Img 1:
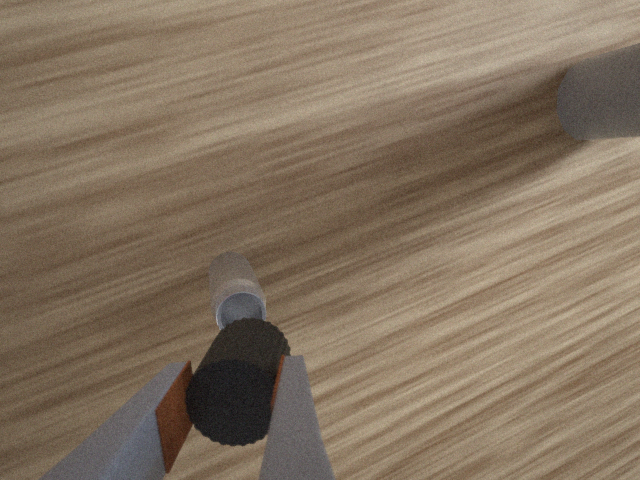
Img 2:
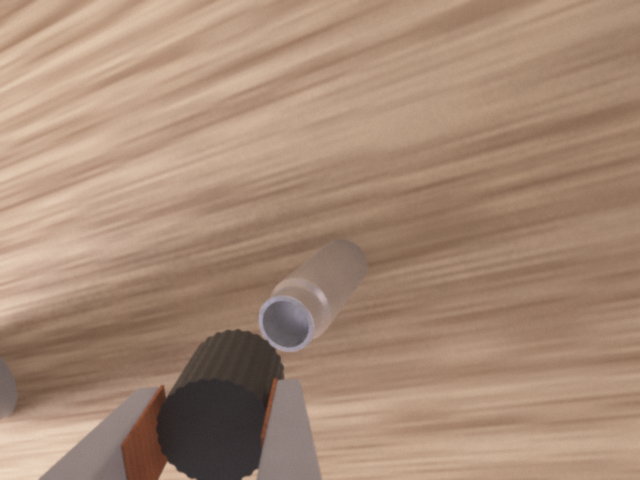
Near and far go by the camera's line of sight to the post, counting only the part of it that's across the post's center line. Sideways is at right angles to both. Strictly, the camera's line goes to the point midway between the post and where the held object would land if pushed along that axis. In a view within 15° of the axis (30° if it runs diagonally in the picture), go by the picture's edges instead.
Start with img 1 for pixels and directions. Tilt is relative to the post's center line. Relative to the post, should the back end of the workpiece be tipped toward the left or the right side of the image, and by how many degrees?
Toward the right side, 16.9 degrees
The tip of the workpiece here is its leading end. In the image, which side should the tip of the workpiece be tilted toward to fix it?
Left
